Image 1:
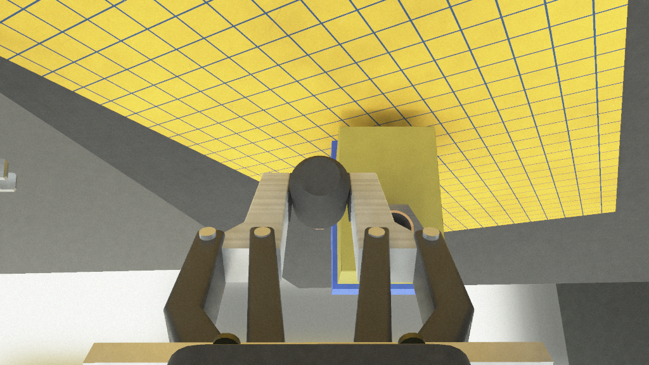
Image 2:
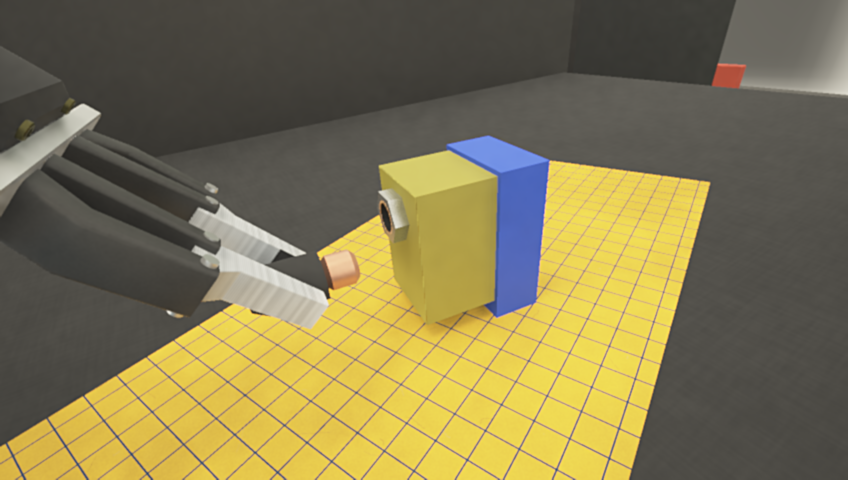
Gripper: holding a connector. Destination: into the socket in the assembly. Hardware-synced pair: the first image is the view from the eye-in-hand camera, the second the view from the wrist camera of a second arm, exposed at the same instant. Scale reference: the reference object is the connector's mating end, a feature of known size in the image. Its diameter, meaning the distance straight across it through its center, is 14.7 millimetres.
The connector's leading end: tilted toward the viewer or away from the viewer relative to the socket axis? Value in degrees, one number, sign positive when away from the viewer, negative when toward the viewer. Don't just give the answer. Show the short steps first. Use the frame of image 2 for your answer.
If it were straight, the connector would be seen about 81° from end-on
It's seen about 81° from end-on
Its back end leans 81 - 81 = 0°
So: 0
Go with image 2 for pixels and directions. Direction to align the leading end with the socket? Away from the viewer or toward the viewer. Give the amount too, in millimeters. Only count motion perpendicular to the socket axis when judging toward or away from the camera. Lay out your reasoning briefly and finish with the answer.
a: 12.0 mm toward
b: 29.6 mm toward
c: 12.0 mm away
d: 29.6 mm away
Image 2: leading end at (356,264), socket at (385,217)
Image 1: leading end at (319,213), socket at (394,228)
Let g be the gap along the axis, d the offset away from image 2's camera, and s the offset downward in image 2
s ≈ 17.0 mm
In image 2 it looks 16.7 mm out along the axis: 0.97 g + 0.26 d - 0.01 s = 16.7
In image 1 it looks -10.6 mm out along the axis: 0.28 g + 0.85 d + 0.44 s = -10.6
Solving: g = 25.3 mm, d = -29.6 mm
So: d
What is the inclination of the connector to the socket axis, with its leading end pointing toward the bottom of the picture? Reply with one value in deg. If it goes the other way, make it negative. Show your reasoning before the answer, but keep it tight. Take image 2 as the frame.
Leading end at (356,264)
20 mm back along its center line: (307,279)
If it were straight, that would be at (307,279)
The difference has a component of 0.0 px toward the top of the picture
At about 2.53 px/mm, that's 0.0 / 2.53 = 0.0 mm
Its back end leans asin(0.0 / 20) = 0° that way
So: 0
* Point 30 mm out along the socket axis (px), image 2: (326,233)
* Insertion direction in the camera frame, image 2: [0.91, -0.27, 0.32]
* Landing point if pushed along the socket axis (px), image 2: (412,248)
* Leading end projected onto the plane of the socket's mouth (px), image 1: (319,228)
